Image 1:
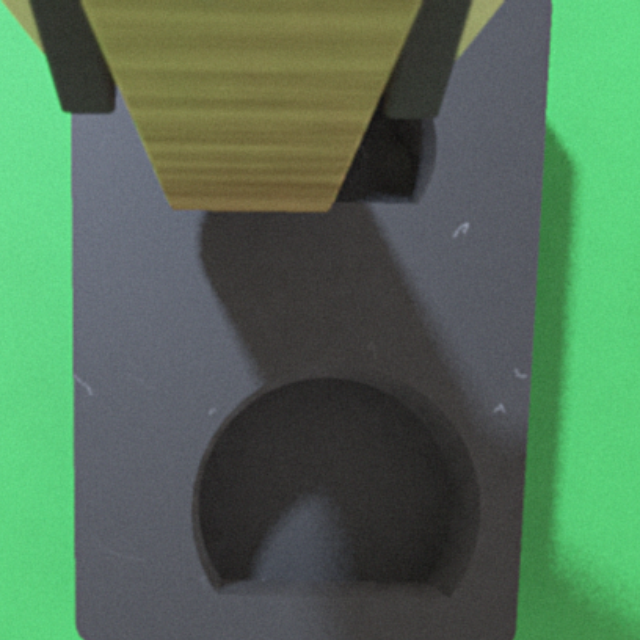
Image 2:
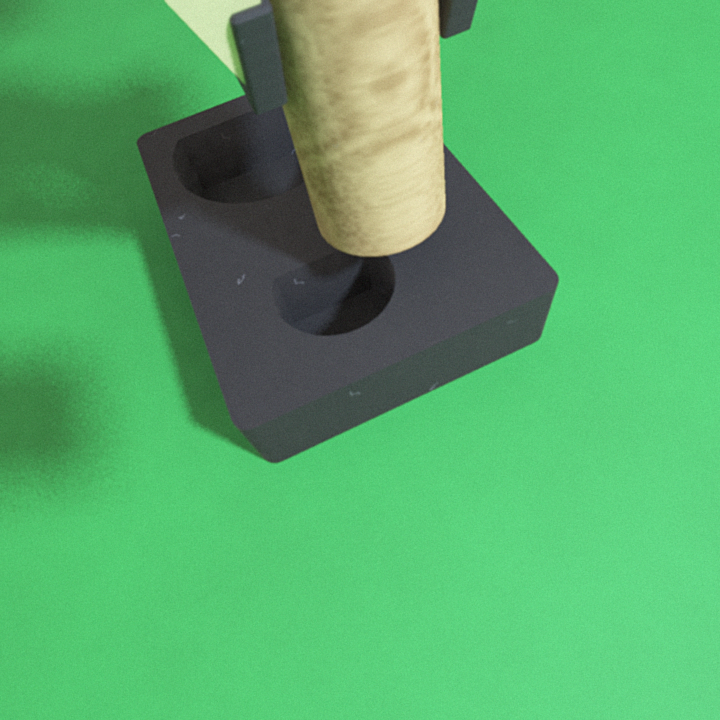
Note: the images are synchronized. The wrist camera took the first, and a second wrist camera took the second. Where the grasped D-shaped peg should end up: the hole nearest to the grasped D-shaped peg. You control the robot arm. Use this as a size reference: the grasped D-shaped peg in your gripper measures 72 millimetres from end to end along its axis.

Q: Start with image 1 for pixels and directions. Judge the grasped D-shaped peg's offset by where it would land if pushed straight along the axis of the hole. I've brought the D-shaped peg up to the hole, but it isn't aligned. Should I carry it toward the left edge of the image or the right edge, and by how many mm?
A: The right edge, 13.0 mm
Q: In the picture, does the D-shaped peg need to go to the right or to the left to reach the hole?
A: It needs to go to the right.
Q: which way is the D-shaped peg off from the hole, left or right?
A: left
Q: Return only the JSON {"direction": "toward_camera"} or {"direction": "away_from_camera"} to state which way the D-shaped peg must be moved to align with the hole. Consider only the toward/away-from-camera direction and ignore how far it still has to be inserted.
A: {"direction": "away_from_camera"}
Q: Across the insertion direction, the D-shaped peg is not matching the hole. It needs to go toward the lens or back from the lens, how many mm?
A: Back from the lens, 6.3 mm.
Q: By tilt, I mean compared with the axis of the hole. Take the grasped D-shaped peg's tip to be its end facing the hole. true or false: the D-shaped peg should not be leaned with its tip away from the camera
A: true
